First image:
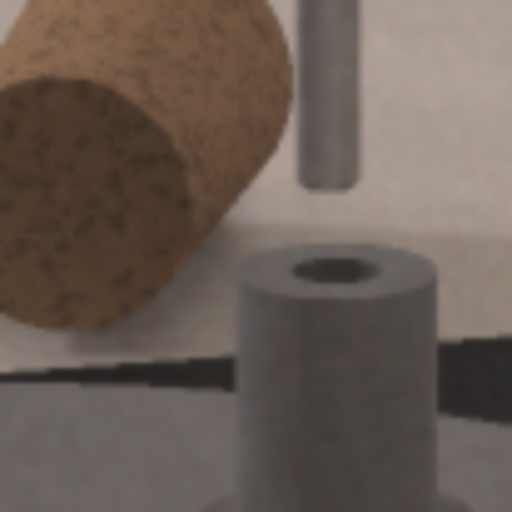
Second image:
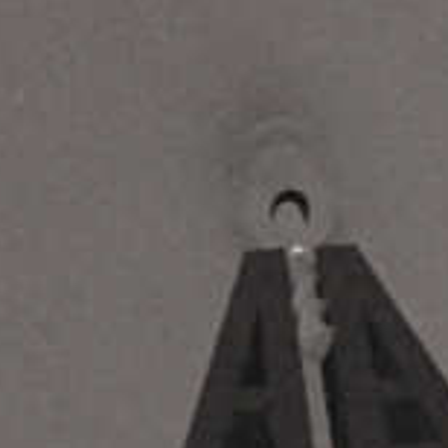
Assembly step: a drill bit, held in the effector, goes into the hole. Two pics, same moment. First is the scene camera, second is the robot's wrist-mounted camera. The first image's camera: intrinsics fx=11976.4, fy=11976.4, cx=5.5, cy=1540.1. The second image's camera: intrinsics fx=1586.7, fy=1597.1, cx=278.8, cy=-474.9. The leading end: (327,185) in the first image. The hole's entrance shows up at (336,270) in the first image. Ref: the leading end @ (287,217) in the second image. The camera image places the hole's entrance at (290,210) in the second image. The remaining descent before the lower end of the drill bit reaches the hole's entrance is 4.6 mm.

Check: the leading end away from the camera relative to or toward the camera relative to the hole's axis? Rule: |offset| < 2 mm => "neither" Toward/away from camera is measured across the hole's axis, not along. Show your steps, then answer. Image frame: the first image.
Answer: The first image: leading end at (327,185), hole at (336,270)
The second image: leading end at (287,217), hole at (290,210)
Let g be the gap along the axis, d the offset away from the first image's camera, and s the offset to the right in the first image
s ≈ -0.5 mm
In the first image it looks 4.3 mm out along the axis: 0.96 g + 0.28 d = 4.3
In the second image it looks -0.5 mm across the axis (right is positive): 0.98 d + 0.19 s = -0.5
Solving: g = 4.6 mm, d = -0.4 mm
So: neither
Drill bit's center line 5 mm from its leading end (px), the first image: (327,88)
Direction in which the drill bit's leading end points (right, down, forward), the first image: [0.01, 0.93, 0.38]
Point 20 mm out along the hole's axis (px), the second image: (301,252)
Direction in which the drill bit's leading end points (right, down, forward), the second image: [-0.05, 0.20, 0.98]
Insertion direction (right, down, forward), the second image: [-0.05, 0.20, 0.98]
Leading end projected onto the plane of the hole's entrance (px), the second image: (285,208)
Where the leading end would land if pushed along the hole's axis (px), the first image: (327,273)
